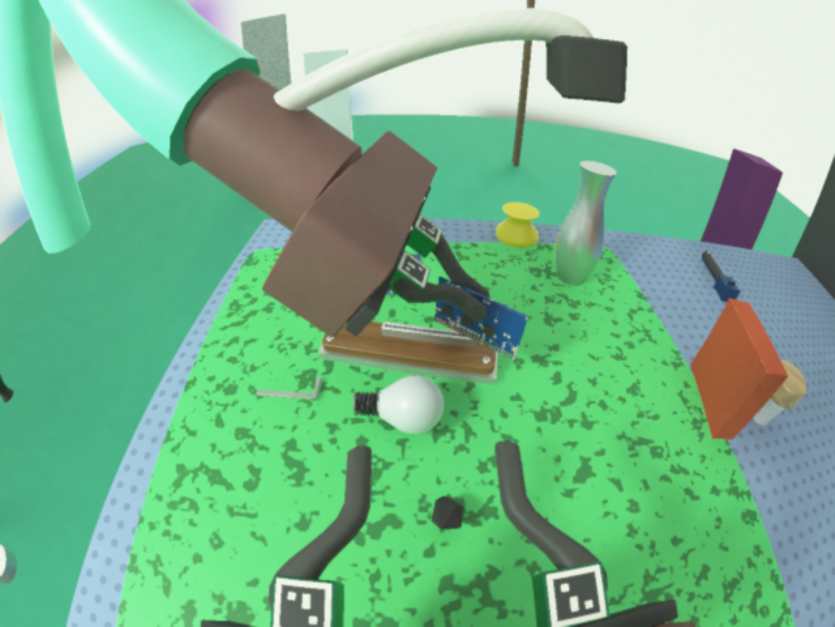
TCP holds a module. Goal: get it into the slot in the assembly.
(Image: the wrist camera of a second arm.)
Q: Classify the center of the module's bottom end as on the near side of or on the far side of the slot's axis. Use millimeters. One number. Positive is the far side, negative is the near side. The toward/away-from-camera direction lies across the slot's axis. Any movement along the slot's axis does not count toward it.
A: -8

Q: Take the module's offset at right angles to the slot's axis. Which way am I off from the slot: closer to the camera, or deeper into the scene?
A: Closer to the camera.

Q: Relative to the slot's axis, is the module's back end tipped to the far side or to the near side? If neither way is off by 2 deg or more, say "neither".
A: neither

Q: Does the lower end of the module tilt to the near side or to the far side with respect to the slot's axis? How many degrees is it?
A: 0 deg

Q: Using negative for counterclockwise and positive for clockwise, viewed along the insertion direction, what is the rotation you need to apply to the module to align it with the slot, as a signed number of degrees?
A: -24°

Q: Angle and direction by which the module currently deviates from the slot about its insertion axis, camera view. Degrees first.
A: 24° clockwise

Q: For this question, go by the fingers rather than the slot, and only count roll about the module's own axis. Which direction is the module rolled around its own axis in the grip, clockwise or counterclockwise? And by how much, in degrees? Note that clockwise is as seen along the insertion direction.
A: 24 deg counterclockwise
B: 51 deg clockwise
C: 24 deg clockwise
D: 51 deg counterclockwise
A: C

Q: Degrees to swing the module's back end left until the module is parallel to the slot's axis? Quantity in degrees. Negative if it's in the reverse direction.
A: 3
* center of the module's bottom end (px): [473, 339]
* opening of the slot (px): [428, 330]
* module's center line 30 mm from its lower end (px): [481, 300]
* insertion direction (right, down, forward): [-0.01, 0.75, 0.66]
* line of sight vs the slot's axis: 46 deg
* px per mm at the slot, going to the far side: 1.1
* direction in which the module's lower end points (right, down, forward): [-0.06, 0.74, 0.67]
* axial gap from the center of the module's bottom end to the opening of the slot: 4 mm
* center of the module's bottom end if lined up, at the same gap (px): [429, 326]
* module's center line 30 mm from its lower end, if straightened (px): [478, 300]
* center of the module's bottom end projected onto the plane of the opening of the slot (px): [472, 343]
